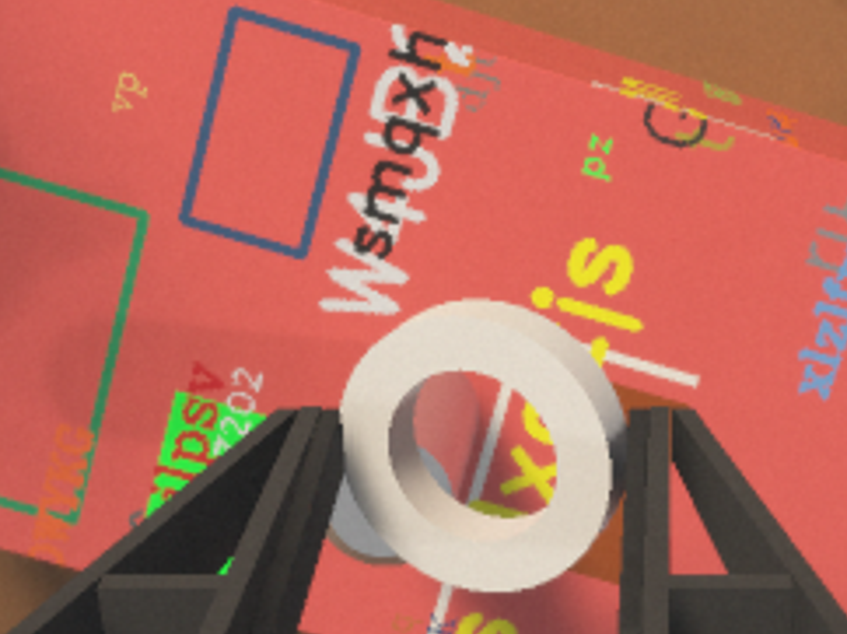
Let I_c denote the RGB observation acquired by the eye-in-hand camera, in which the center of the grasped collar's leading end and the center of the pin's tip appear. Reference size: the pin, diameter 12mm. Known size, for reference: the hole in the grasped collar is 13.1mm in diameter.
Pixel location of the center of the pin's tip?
[380, 507]
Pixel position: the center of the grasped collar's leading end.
[495, 435]
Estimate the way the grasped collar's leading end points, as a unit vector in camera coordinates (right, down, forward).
[0.30, -0.31, 0.90]
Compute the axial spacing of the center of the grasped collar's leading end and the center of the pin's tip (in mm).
18.1 mm
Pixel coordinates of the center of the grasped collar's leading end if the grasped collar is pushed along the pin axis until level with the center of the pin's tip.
[513, 364]
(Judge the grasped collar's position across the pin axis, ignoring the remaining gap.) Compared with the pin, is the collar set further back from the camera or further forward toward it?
Further forward
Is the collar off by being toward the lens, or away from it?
Toward the lens, 15.8 mm.
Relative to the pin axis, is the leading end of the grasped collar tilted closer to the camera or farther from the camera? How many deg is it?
Closer, 8°
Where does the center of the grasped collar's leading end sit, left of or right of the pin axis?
Right
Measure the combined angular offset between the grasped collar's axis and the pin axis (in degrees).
18°
